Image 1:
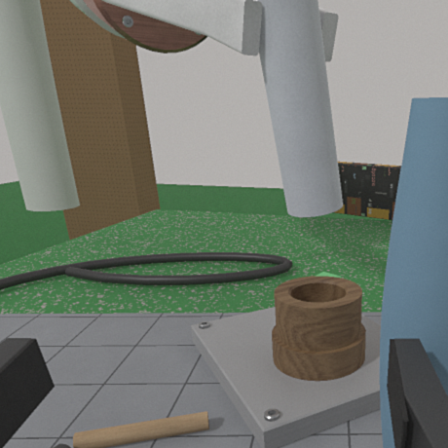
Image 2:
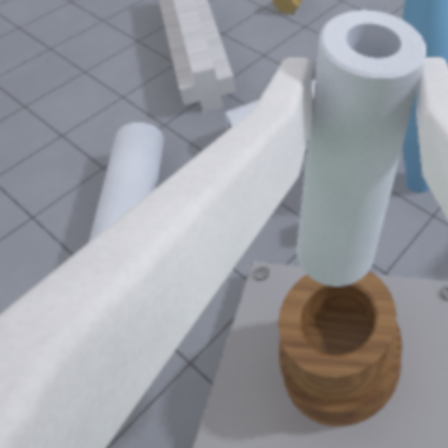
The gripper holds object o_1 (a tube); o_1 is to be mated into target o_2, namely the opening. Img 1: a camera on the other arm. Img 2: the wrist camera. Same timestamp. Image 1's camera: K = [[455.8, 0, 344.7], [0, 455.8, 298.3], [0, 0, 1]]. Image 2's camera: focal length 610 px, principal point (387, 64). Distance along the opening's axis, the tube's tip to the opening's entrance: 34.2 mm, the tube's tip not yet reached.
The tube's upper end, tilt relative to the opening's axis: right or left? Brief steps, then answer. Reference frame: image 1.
Bottom at (315, 208)
50 mm back along its center line: (293, 60)
If it were straight, that would be at (312, 60)
The difference has a component of 19.4 px left
At about 3.01 px/mm, that's 19.4 / 3.01 = 6.4 mm
Its upper end leans asin(6.4 / 50) = 7° that way, so its bottom points right
=> left

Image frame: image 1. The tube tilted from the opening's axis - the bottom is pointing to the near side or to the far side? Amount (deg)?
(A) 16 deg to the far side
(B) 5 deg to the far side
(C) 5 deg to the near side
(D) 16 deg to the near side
B

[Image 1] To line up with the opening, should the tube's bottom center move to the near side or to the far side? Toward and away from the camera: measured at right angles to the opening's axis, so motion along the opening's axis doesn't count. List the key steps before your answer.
Image 1: bottom at (315, 208), opening at (318, 290)
Image 2: bottom at (335, 250), opening at (337, 316)
Let g be the gap along the axis, d the offset away from image 1's camera, and s the offset to the right in image 1
s ≈ -0.7 mm
In image 1 it looks 31.4 mm out along the axis: 0.93 g + 0.37 d = 31.4
In image 2 it looks 16.5 mm out along the axis: 0.47 g - 0.64 d + 0.61 s = 16.5
Solving: g = 34.3 mm, d = -1.3 mm
=> far side
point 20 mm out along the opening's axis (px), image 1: (317, 243)
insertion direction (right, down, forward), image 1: [-0.01, 0.92, 0.38]
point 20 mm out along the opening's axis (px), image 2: (333, 280)
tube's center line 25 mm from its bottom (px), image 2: (346, 192)
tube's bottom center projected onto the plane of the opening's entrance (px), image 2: (341, 314)
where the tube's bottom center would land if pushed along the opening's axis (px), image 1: (316, 291)
